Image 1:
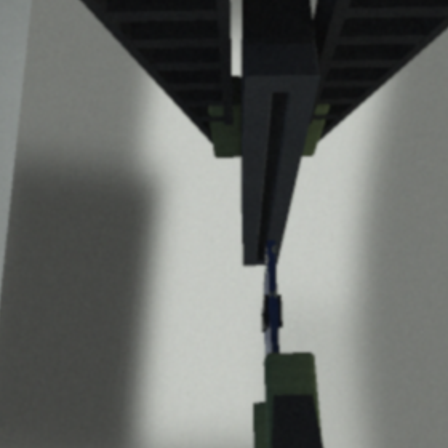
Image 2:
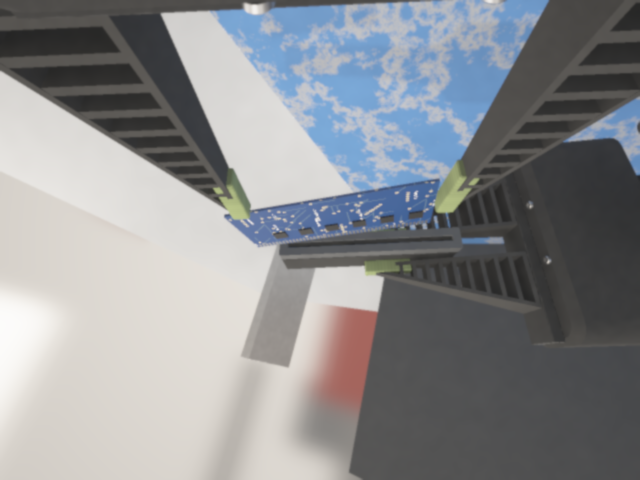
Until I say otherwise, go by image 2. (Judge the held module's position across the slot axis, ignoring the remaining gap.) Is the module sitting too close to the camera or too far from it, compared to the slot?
Too close
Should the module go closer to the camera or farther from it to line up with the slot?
Farther
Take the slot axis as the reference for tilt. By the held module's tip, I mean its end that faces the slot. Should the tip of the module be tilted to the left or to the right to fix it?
The tip should be tilted to the left.
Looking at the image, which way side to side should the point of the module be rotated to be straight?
Left
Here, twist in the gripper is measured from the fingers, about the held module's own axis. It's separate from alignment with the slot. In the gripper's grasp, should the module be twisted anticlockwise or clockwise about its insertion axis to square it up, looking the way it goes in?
Clockwise
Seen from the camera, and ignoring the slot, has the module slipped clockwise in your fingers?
No
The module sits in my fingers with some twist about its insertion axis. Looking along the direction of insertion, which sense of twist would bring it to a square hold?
Clockwise
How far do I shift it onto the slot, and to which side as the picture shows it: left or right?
17.1 mm to the right
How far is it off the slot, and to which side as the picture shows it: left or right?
17.1 mm to the left
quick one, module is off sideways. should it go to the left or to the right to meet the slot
to the right
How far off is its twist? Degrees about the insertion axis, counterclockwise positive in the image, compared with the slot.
+2.2
